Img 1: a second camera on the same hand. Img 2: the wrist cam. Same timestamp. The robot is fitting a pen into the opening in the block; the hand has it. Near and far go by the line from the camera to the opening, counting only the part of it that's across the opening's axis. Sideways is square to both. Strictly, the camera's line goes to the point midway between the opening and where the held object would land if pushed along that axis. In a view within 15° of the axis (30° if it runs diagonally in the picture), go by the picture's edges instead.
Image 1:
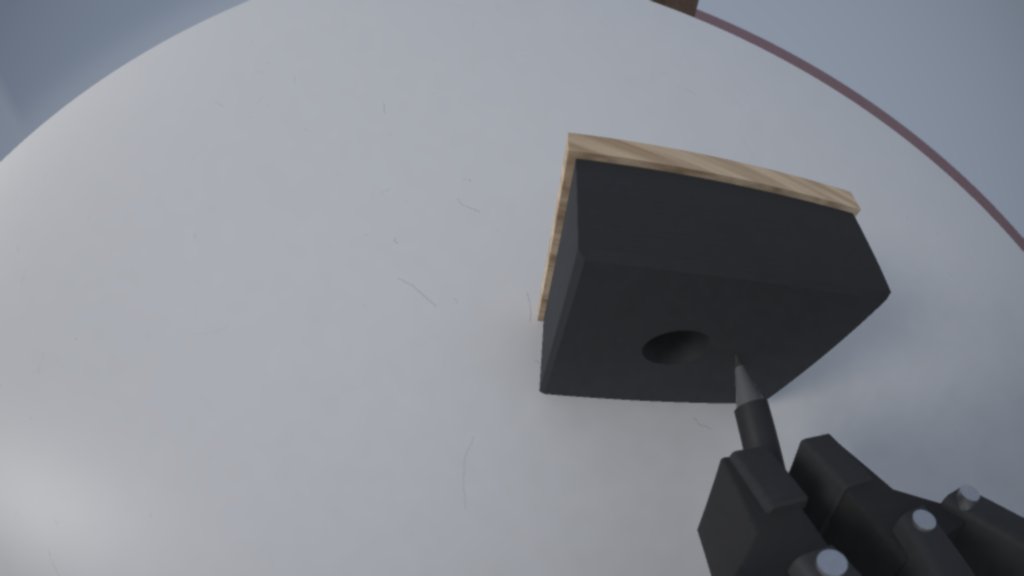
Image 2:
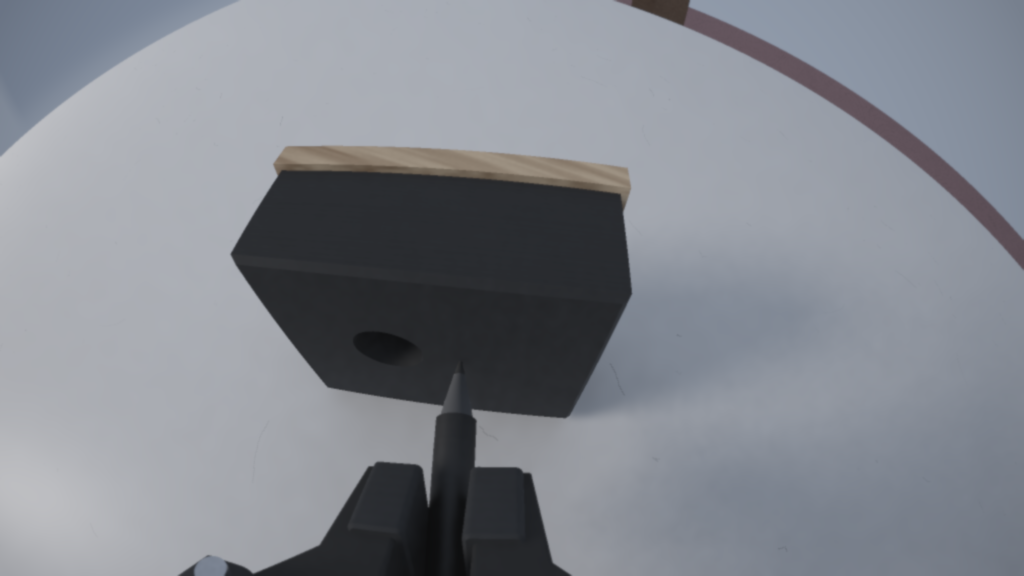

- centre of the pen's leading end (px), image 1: (736, 355)
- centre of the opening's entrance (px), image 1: (676, 348)
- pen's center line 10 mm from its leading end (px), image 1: (748, 396)
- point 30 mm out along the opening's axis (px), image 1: (688, 495)
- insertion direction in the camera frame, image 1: [0.09, -0.81, 0.58]
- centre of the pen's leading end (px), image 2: (460, 362)
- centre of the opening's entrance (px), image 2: (387, 350)
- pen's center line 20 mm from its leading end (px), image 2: (453, 459)
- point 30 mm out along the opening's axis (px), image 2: (354, 497)
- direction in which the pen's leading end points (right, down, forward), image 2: [0.00, -0.77, 0.64]
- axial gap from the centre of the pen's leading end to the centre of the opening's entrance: 0.2 mm
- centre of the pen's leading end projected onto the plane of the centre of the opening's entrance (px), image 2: (460, 361)
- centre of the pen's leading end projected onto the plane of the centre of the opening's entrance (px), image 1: (735, 354)
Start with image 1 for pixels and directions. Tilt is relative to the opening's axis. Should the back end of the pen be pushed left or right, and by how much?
Left, 6.4°
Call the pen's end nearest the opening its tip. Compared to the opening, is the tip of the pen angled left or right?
Left.
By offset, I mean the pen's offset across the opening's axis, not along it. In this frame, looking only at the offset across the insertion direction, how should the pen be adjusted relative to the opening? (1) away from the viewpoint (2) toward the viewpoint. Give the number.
2
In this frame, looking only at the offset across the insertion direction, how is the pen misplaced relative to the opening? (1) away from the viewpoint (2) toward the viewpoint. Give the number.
1
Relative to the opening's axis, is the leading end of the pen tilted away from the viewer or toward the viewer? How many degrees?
away, 1.3 degrees
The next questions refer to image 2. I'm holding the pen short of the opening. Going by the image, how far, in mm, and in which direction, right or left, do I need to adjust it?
14.7 mm, left
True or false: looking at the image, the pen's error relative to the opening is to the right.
True
